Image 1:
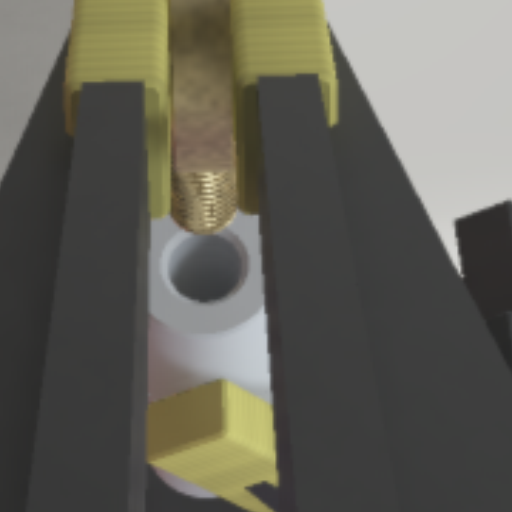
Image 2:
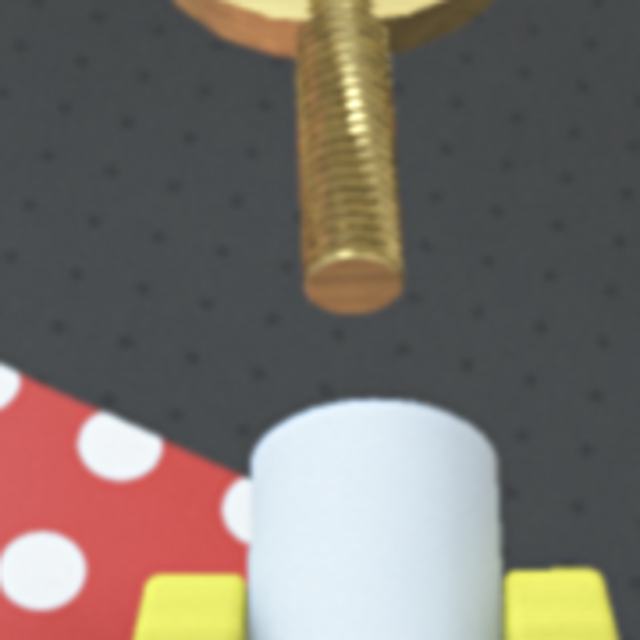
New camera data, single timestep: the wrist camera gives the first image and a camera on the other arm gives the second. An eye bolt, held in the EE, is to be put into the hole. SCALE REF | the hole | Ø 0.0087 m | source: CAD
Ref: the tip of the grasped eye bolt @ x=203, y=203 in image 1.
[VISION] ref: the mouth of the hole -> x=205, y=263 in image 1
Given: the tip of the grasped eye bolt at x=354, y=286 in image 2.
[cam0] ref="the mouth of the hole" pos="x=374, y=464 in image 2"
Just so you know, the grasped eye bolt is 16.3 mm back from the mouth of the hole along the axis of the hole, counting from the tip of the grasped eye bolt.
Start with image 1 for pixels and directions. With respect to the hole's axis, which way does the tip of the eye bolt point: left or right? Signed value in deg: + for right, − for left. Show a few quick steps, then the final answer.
Tip at x=203, y=203
30 mm back along its center line: x=199, y=50
If it were straight, that would be at x=199, y=41
The difference has a component of 0.3 px left
At about 10.68 px/mm, that's 0.3 / 10.68 = 0.0 mm
Its back end leans asin(0.0 / 30) = 0° that way
So: 0

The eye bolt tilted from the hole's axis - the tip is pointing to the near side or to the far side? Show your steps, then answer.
If it were straight, the eye bolt would be seen about 30° from end-on
It's seen about 28° from end-on
Its back end leans 30 - 28 = 2° to the near side, so its tip points to the far side
So: Far side

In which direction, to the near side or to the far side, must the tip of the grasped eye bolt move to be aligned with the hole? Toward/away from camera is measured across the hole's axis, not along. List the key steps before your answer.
Image 1: tip at x=203, y=203, hole at x=205, y=263
Image 2: tip at x=354, y=286, hole at x=374, y=464
Let g be the gap along the axis, d the offset away from image 1's camera, and s the offset to the right in image 1
s ≈ -0.1 mm
In image 1 it looks 6.3 mm out along the axis: 0.46 g + 0.89 d = 6.3
In image 2 it looks 13.9 mm out along the axis: 0.85 g + 0.52 s = 13.9
Solving: g = 16.4 mm, d = -1.4 mm
So: Far side
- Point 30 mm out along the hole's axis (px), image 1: x=202, y=122
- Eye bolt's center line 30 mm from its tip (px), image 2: x=340, y=5
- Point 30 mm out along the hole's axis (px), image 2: x=370, y=150
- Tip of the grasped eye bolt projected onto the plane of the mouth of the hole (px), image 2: x=355, y=465
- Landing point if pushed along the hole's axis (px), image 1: x=204, y=275

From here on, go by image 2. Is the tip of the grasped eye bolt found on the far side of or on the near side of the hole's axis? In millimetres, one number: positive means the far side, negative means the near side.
0.1
